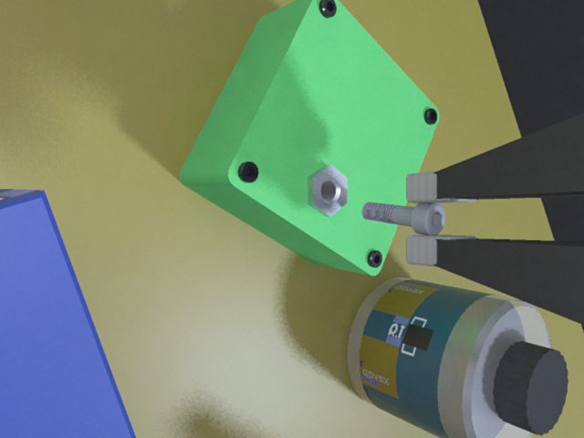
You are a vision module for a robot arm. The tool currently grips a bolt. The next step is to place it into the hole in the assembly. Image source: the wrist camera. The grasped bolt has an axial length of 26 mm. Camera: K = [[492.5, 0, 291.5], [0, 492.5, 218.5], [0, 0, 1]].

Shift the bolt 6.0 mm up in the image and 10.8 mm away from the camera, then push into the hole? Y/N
No. That move goes the wrong way. Tilt the bolt's tail end 3 degrees up in the image and 2 degrees towards the camera, pivoting on its tip. Move the bolt 6.0 mm up in the image and 10.8 mm towards the camera. Then guide it straight in.
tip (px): (367, 211)
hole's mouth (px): (330, 190)
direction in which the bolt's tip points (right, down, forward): [-0.62, -0.11, 0.77]
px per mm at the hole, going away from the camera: 2.4
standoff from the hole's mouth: 6.0 mm
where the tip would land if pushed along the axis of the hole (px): (354, 210)
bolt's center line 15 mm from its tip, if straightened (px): (404, 213)
